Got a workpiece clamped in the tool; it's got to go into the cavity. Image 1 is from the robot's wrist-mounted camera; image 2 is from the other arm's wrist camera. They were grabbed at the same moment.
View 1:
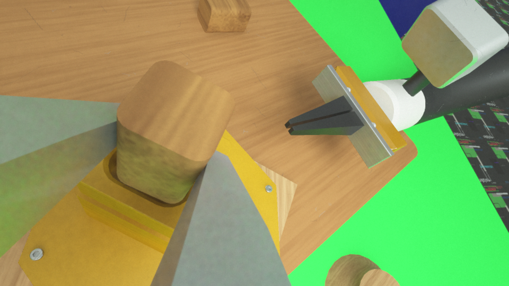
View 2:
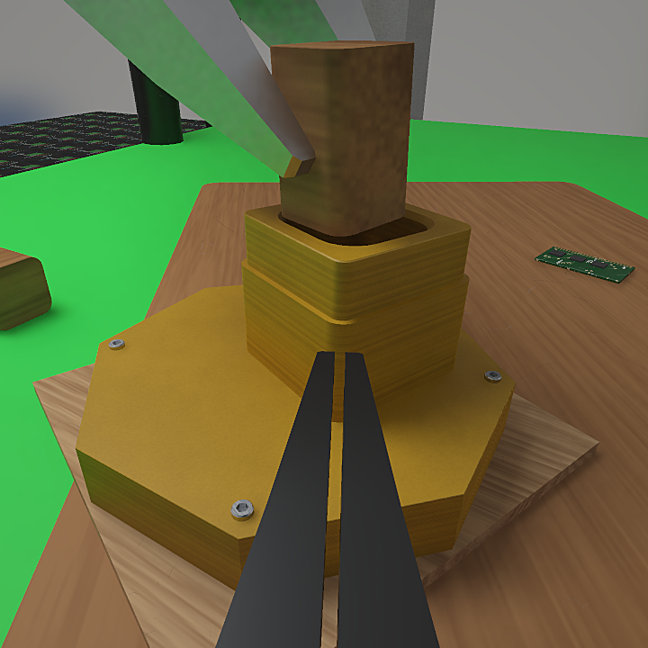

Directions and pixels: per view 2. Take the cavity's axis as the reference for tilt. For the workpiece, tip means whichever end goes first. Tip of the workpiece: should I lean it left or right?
Left.

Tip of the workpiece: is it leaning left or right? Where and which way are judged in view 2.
Right.

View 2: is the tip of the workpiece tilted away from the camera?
yes

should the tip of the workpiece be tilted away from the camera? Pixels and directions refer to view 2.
no

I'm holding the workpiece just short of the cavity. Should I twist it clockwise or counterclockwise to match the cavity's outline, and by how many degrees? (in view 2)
Clockwise, 4 degrees.

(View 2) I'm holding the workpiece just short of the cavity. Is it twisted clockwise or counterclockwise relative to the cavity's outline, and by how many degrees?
Counterclockwise, 4 degrees.

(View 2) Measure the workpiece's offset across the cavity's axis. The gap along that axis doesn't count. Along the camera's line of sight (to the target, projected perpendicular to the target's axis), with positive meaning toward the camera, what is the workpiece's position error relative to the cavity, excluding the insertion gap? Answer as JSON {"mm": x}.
{"mm": -1.2}

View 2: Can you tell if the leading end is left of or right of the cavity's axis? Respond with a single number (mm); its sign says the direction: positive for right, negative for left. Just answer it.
-4.1

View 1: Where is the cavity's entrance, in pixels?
x=162, y=156

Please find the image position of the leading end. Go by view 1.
x=162, y=163

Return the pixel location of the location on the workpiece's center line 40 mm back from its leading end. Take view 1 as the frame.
x=178, y=119

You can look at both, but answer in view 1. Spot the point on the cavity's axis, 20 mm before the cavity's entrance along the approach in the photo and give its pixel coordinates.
x=166, y=135

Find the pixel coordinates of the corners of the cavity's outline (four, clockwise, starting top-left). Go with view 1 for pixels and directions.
x=149, y=110, x=215, y=146, x=177, y=210, x=98, y=169

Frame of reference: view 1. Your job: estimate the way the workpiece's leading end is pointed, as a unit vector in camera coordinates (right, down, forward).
[-0.40, 0.46, 0.80]

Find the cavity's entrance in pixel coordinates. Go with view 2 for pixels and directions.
x=355, y=218

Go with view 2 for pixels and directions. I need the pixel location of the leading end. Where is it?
x=342, y=213

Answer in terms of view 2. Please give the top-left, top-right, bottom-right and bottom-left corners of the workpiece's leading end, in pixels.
x=274, y=213, x=345, y=192, x=412, y=213, x=340, y=240

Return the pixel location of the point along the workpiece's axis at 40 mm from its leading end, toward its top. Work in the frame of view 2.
x=341, y=76

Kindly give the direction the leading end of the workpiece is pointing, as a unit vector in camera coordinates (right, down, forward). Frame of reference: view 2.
[0.02, 0.85, 0.52]

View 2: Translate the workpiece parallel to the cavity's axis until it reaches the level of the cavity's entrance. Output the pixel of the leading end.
x=342, y=217

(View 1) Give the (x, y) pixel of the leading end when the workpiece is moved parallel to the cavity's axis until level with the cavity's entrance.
x=162, y=164

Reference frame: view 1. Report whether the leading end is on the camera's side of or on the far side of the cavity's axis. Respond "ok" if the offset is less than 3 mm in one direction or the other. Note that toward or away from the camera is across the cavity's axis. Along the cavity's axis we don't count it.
camera's side

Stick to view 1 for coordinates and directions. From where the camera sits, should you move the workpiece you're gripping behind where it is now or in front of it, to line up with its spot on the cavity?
Behind
